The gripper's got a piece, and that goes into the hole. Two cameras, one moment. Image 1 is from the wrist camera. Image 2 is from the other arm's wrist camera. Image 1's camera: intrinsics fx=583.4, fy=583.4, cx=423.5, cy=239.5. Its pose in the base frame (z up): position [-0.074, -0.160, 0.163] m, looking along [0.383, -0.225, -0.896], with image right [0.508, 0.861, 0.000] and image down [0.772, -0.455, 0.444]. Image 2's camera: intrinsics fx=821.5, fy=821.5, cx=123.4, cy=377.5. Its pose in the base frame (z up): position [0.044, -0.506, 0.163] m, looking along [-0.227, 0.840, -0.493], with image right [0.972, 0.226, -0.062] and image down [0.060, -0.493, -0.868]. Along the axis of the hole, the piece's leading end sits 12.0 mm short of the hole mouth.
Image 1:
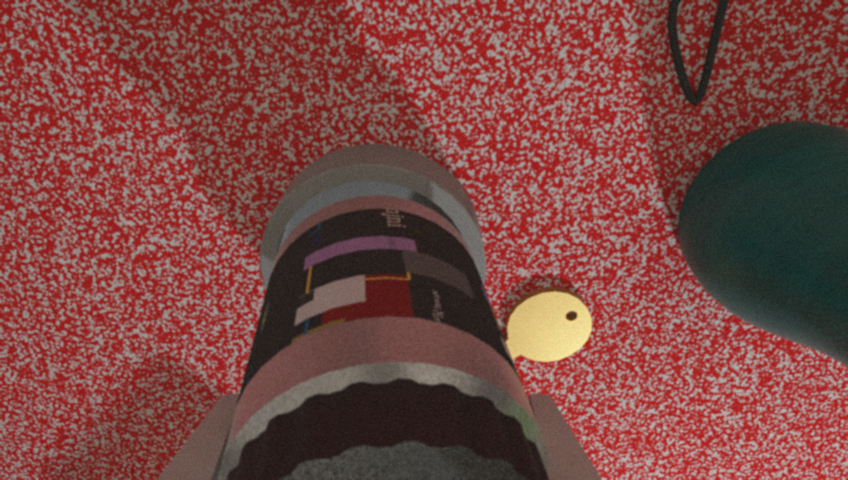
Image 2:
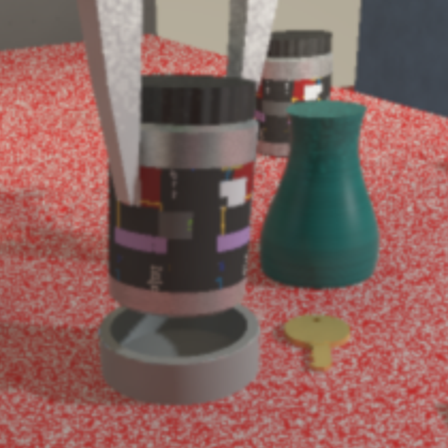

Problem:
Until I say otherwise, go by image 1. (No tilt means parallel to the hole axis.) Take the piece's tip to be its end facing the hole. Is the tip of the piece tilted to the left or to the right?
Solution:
The tip is tilted to the left.
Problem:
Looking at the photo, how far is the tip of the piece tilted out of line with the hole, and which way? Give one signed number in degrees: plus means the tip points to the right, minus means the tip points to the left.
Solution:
-6°
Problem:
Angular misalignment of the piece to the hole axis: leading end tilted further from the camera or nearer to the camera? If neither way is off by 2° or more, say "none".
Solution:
none
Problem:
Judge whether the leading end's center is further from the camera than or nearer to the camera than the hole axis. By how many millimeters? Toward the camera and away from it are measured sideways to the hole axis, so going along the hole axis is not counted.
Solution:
nearer, 2.4 mm
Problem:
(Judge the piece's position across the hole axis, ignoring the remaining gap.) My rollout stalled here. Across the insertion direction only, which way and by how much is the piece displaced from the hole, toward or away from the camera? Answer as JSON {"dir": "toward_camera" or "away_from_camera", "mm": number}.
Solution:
{"dir": "toward_camera", "mm": 2.4}
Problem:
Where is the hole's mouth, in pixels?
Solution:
(373, 271)
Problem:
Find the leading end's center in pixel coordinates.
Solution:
(375, 287)
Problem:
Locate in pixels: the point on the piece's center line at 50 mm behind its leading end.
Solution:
(383, 422)
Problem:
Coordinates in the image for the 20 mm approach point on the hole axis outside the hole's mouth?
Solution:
(367, 310)
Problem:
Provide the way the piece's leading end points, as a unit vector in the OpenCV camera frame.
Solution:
[-0.11, -0.44, 0.89]
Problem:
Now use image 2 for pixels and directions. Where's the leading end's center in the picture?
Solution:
(175, 295)
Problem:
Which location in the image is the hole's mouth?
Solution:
(178, 325)
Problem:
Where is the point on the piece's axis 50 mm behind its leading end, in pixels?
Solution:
(180, 167)
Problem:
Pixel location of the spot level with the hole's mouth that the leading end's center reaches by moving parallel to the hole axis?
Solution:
(176, 322)
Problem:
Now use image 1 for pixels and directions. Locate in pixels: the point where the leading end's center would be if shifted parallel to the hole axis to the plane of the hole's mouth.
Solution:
(378, 265)
